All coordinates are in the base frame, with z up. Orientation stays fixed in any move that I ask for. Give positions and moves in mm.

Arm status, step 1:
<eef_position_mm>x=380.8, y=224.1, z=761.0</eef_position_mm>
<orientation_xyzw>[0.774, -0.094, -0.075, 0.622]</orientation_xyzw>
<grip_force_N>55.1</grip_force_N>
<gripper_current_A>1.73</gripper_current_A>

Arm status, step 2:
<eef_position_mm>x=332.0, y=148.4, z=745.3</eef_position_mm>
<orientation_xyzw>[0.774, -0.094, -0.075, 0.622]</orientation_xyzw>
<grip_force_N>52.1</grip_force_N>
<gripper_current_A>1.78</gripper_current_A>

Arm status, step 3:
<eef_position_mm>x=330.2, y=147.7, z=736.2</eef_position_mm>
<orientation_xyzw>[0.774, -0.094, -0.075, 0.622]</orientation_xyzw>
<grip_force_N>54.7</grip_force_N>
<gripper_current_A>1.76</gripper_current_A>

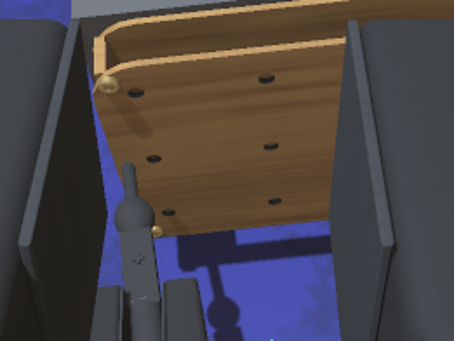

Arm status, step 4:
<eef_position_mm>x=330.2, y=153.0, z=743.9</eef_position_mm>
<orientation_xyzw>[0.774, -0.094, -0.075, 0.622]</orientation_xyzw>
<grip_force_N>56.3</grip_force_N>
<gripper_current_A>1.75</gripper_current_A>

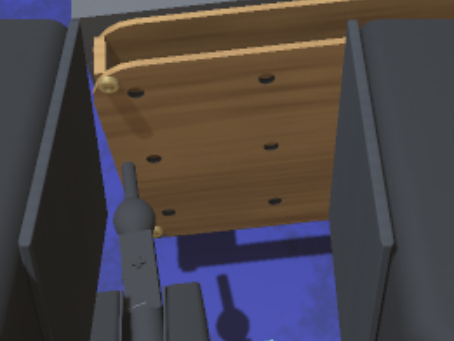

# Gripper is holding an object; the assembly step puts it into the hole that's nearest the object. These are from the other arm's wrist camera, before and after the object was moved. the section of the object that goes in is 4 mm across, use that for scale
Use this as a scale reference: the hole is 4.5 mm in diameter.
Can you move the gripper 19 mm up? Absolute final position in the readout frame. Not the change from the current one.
x=330.2, y=153.0, z=762.9
